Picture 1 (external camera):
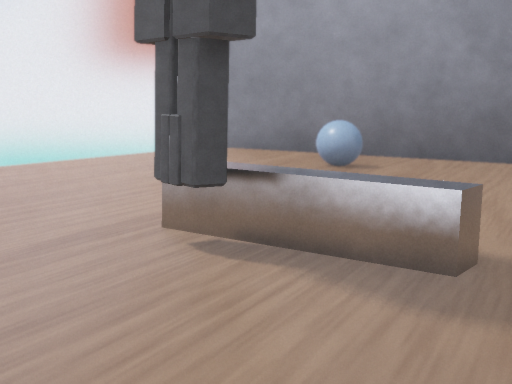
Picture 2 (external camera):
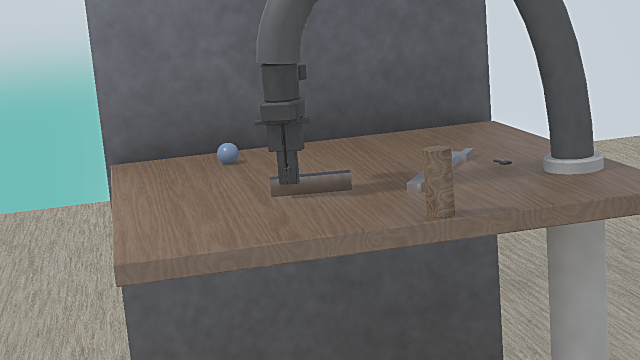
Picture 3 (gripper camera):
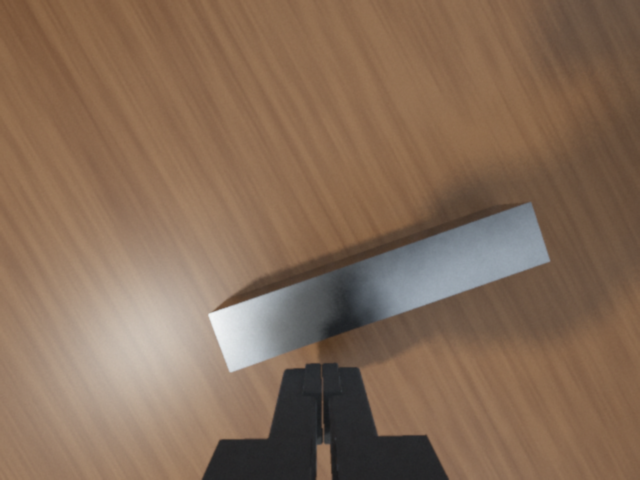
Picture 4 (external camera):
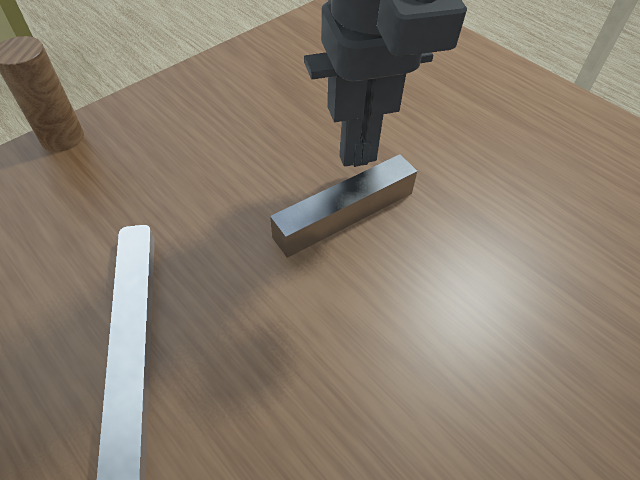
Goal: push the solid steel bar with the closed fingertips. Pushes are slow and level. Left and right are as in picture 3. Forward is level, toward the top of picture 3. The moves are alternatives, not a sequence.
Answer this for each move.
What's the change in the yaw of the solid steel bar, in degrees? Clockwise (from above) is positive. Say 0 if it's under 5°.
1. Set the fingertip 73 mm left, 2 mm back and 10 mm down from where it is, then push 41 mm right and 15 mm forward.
0
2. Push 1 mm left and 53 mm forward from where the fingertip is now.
38
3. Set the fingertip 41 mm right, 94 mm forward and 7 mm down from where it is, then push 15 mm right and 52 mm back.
23
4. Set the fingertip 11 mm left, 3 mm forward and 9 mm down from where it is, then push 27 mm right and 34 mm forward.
18
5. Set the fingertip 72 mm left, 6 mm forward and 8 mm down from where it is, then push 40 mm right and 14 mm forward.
0
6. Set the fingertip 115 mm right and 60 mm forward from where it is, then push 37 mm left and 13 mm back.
0
